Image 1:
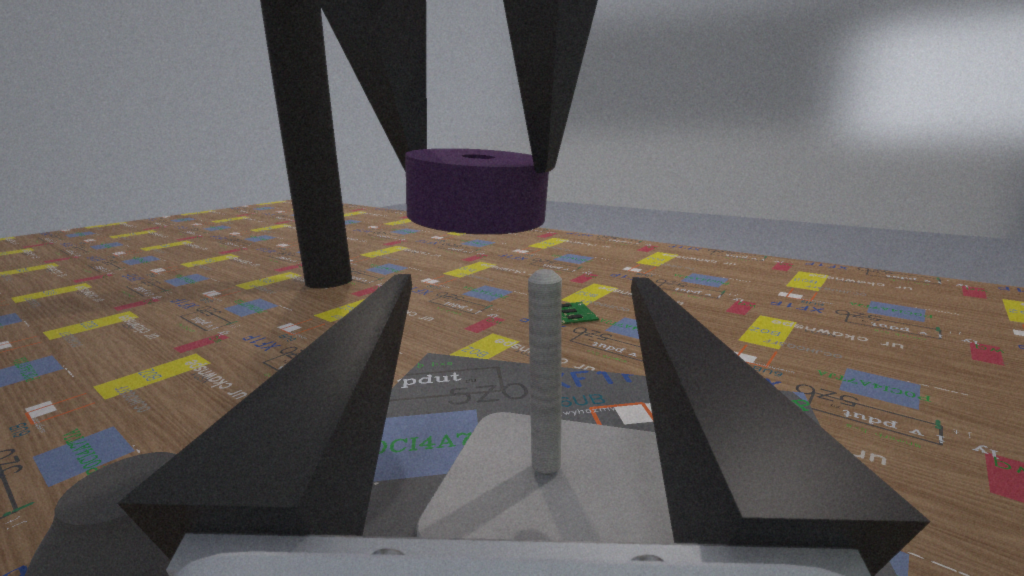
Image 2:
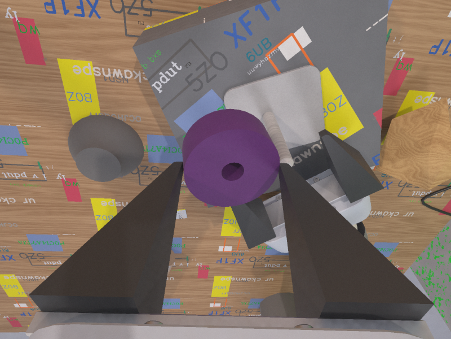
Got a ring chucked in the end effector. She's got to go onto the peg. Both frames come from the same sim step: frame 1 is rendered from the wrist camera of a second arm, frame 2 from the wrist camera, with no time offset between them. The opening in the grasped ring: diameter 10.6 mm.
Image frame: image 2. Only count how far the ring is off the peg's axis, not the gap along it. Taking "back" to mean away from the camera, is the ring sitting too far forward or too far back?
too far forward

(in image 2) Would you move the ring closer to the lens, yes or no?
No

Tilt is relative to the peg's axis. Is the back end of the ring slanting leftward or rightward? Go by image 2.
It slants rightward.

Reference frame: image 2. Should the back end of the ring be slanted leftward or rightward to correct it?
It should be slanted leftward.

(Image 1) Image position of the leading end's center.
(476, 216)

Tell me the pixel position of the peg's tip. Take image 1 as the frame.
(544, 271)

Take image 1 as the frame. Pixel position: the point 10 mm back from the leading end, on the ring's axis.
(477, 185)

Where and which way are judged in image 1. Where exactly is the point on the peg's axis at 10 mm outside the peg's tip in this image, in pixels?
(544, 234)

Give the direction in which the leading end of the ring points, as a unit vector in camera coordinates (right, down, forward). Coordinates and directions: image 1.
[-0.06, 0.93, 0.36]

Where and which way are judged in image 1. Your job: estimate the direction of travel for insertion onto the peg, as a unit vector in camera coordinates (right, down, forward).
[0.03, 0.95, 0.31]

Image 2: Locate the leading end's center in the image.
(226, 148)

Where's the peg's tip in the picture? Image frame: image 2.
(286, 165)

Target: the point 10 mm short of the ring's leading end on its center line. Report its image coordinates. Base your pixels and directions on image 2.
(229, 160)

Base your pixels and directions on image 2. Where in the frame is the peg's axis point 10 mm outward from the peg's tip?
(291, 176)

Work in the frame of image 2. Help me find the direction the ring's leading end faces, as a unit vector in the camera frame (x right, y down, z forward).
[-0.16, -0.61, 0.78]

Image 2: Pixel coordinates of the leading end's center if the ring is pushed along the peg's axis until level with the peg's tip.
(225, 139)

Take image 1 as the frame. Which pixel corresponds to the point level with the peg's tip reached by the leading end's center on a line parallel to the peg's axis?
(477, 243)
